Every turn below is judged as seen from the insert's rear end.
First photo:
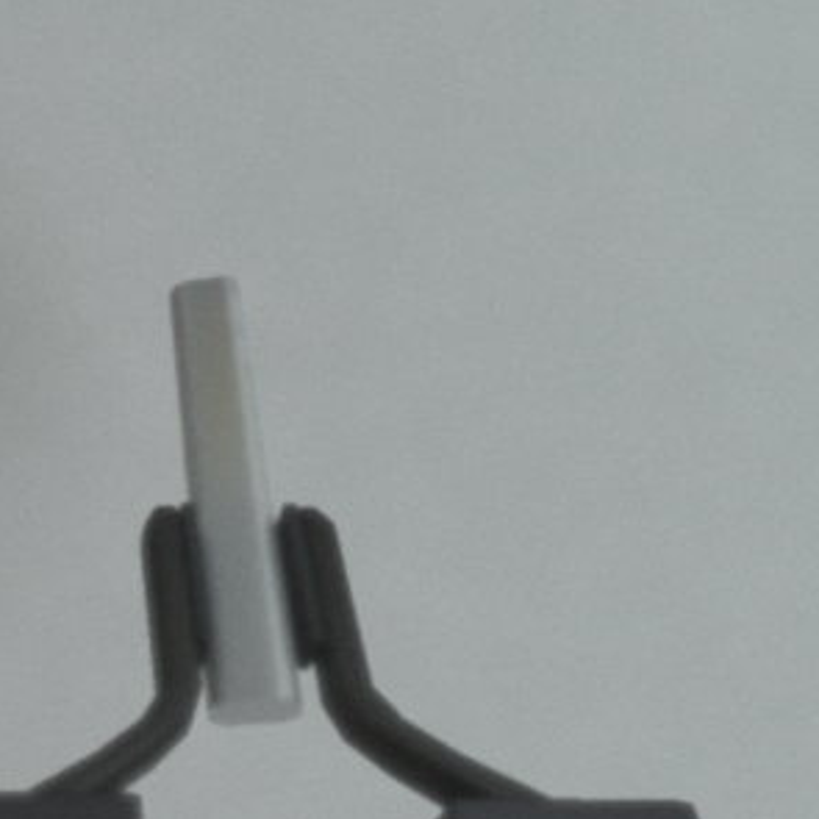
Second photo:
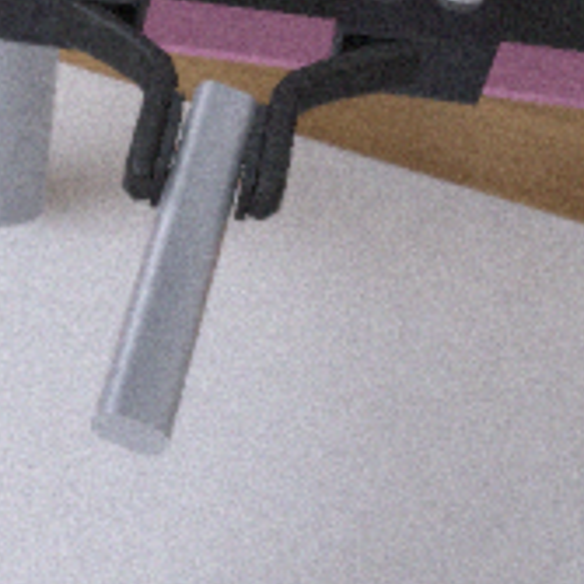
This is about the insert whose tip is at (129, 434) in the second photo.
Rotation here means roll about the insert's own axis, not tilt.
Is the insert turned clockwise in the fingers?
No
